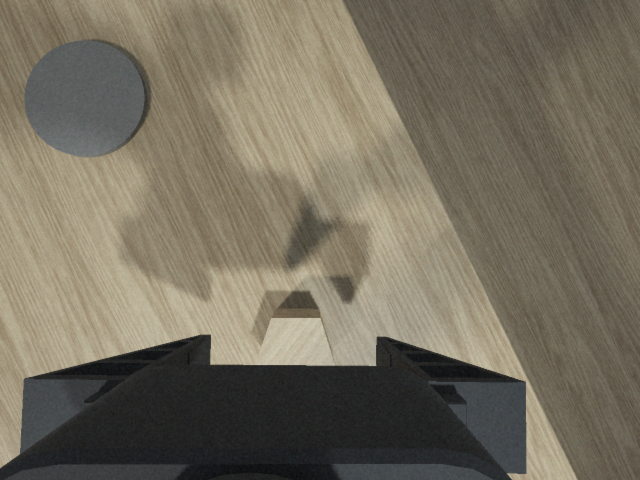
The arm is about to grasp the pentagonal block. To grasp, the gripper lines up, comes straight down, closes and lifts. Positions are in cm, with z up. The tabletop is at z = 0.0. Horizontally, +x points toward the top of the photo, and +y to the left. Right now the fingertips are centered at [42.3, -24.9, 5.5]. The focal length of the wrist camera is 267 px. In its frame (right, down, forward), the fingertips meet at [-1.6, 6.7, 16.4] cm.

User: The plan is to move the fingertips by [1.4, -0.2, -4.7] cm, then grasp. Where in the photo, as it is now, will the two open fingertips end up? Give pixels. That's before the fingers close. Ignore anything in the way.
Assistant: [236, 307] and [364, 309]

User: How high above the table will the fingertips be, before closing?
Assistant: 0.8 cm

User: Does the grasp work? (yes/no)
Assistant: yes
